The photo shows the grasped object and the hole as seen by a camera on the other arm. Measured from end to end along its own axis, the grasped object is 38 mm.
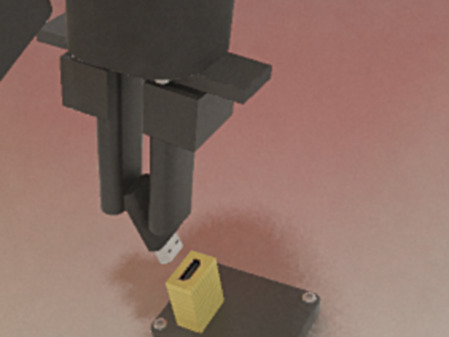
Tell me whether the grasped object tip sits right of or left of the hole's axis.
left
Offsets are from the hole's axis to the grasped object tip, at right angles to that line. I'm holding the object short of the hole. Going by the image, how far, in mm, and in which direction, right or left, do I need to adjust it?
5.8 mm, right
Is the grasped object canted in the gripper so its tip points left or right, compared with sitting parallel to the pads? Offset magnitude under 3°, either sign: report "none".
right
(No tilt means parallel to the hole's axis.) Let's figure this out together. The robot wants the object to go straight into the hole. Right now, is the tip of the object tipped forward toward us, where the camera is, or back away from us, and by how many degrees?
Forward toward us, 12 degrees.
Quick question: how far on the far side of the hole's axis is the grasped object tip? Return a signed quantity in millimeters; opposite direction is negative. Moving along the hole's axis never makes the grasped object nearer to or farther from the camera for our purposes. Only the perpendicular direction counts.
-7.0
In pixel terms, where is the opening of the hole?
(190, 270)
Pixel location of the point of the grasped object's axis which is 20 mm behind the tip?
(154, 217)
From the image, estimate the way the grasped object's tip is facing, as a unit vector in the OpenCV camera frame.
[0.32, 0.75, 0.59]
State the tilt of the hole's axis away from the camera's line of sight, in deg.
46
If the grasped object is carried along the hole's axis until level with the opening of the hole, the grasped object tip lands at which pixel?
(181, 283)
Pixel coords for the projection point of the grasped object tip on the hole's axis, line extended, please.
(183, 240)
